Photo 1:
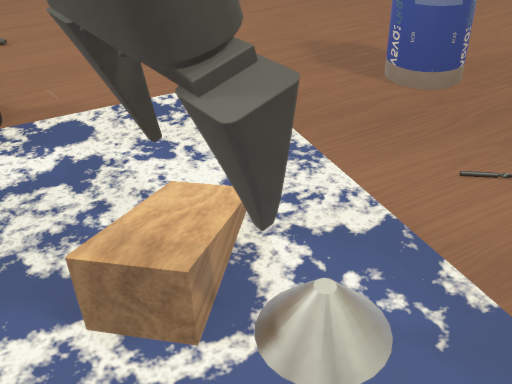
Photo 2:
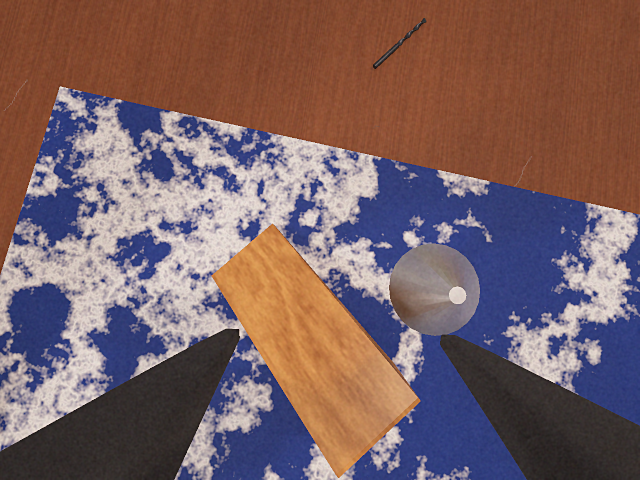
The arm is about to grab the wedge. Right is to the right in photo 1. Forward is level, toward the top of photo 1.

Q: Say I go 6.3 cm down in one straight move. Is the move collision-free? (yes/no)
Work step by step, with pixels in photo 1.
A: Path of the gripper's tip: (202, 175) to (213, 279)
Height above the table: 5.3 cm to -1.0 cm
After 3.7 cm, a finger hits the wedge at (163, 202).
Answer: no
